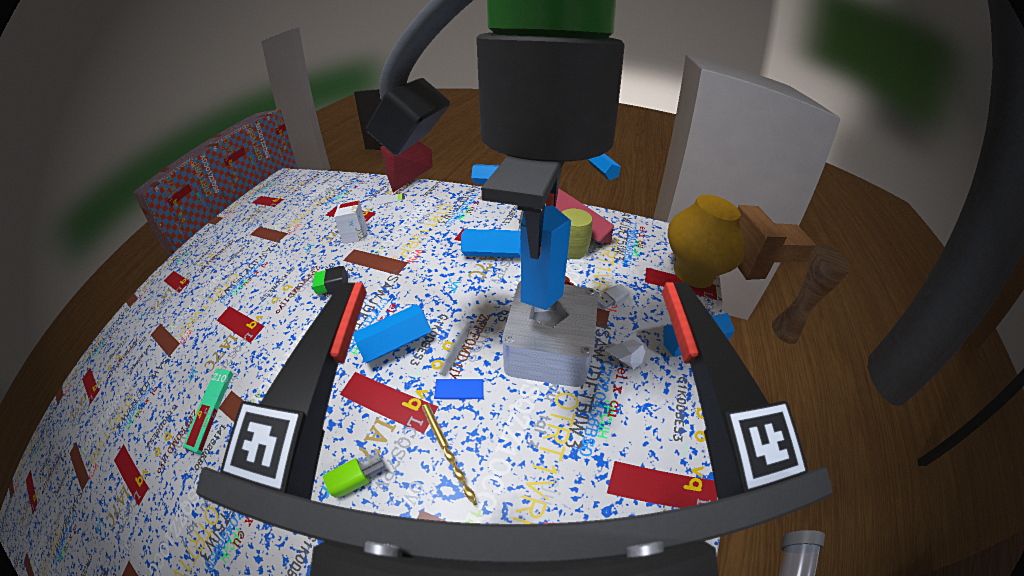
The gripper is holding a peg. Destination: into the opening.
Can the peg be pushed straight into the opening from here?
No. Turn the peg 4.4 degrees clockwise, as seen from its upper end. Shift the peg 6.5 mm right and 11.8 mm to the far side. Then guide it straight in.
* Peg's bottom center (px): x=540, y=294
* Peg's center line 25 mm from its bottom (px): x=542, y=264
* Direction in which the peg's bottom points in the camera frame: [0.01, 0.71, 0.70]
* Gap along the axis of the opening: 27.6 mm
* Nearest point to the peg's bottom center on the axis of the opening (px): x=551, y=282
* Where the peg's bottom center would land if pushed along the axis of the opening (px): x=538, y=323
